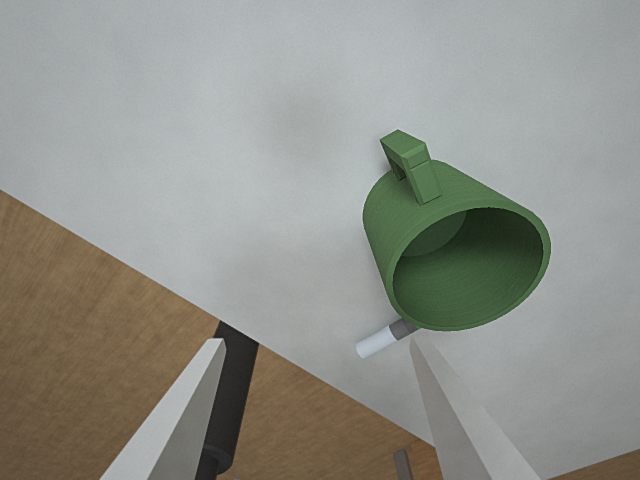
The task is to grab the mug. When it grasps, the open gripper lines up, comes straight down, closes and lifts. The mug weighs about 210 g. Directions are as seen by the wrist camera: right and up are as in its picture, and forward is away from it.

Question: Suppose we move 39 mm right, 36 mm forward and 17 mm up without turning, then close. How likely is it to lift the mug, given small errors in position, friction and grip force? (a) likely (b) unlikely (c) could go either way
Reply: c

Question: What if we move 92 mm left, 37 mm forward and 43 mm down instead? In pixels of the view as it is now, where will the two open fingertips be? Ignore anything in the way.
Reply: [74, 398] and [213, 396]

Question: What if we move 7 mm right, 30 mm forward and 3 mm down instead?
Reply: [260, 326] and [405, 325]

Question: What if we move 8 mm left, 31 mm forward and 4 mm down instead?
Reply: [230, 328] and [374, 327]

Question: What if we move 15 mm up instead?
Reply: [225, 306] and [410, 304]

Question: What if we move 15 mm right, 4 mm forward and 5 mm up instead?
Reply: [265, 326] and [443, 324]

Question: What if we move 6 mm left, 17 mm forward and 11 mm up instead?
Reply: [225, 304] and [385, 302]
